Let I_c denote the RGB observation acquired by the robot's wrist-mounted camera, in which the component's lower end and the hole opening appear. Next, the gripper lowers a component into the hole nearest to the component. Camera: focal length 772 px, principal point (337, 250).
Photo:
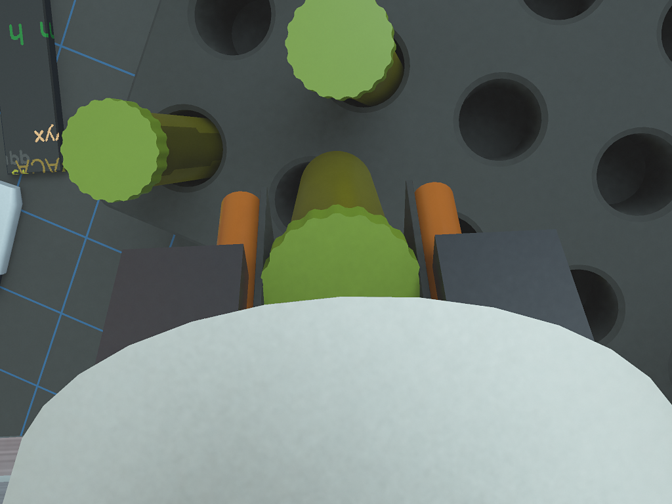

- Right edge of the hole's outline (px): (350, 201)
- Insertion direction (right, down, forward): [0.14, -0.14, 0.98]

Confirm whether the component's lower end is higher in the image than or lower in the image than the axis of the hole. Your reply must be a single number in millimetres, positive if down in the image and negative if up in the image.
-5.3

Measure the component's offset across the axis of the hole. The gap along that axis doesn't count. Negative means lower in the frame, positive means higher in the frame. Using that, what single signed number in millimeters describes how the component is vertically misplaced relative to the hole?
+5.3 mm
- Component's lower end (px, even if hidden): (336, 186)

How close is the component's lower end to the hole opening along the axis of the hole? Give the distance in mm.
Unclear when looking along the axis: probably 7 to 30 mm. A side view would help.

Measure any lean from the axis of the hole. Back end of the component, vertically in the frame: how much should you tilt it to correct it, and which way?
6°, up

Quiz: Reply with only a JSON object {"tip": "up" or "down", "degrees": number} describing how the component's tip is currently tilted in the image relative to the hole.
{"tip": "up", "degrees": 6}
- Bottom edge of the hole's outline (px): (312, 239)
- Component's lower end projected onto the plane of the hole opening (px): (346, 182)
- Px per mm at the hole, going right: 3.5
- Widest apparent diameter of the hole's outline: 78 px
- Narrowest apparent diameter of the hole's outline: 76 px

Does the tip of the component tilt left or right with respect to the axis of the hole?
Left
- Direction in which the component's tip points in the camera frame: [-0.01, -0.25, 0.97]
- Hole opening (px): (311, 200)
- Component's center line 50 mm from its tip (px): (338, 230)
